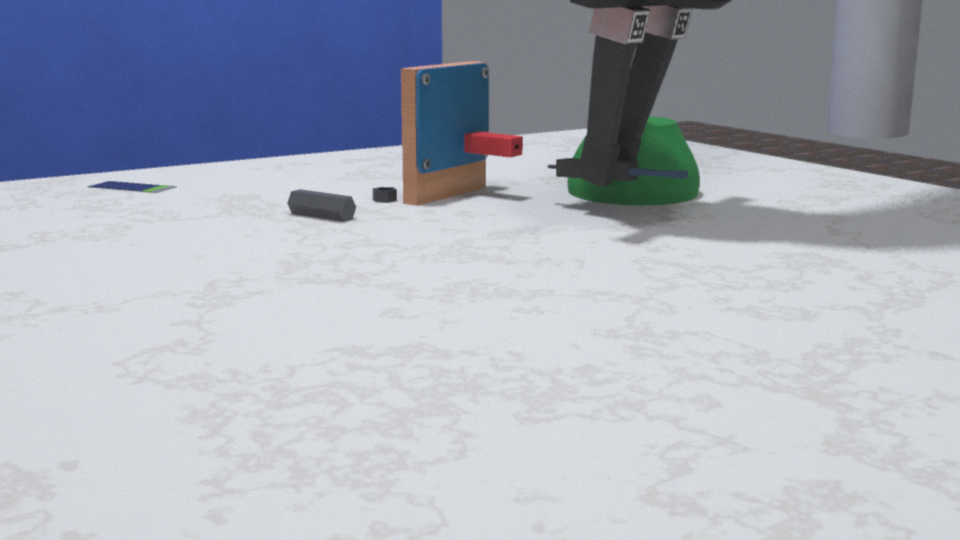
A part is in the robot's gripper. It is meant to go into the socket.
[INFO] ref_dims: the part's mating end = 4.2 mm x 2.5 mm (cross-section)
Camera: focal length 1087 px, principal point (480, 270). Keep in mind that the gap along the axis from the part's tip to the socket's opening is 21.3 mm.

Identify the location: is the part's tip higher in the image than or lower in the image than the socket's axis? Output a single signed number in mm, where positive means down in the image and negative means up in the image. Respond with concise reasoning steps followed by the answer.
Tip at (549, 166), socket at (516, 146)
Gap along the axis ≈ 21.3 mm
Pushed straight in, it lands at (518, 162)
Its miss has a component of 15.4 px down in the image
Scale that way ≈ 1.75 px/mm
Offset = 15.4 / 1.75 = 8.8 mm
=> 8.8

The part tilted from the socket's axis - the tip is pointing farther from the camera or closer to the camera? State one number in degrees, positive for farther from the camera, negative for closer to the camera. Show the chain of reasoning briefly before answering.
If it were straight, the part would be seen about 58° from end-on
It's seen about 59° from end-on
Its back end leans 59 - 58 = 1° farther from the camera, so its tip points closer to the camera
=> -1

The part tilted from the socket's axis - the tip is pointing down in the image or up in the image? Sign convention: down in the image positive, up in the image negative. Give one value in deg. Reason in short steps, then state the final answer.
Tip at (549, 166)
50 mm back along its center line: (628, 171)
If it were straight, that would be at (627, 175)
The difference has a component of 4.8 px up in the image
At about 1.87 px/mm, that's 4.8 / 1.87 = 2.6 mm
Its back end leans asin(2.6 / 50) = 3° that way, so its tip points down in the image
=> 3

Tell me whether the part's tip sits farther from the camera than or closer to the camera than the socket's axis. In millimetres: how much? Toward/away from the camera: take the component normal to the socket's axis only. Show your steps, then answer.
Tip at (549, 166), socket at (516, 146)
Gap along the axis ≈ 21.3 mm
Pushed straight in, it lands at (518, 162)
Its miss has a component of 2.9 px farther from the camera
Scale that way ≈ 0.96 px/mm
Offset = 2.9 / 0.96 = 3.0 mm
=> 3.0 mm farther

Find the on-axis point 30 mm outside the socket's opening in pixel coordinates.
(561, 151)

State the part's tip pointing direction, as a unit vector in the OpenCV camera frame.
[-0.82, -0.11, 0.56]
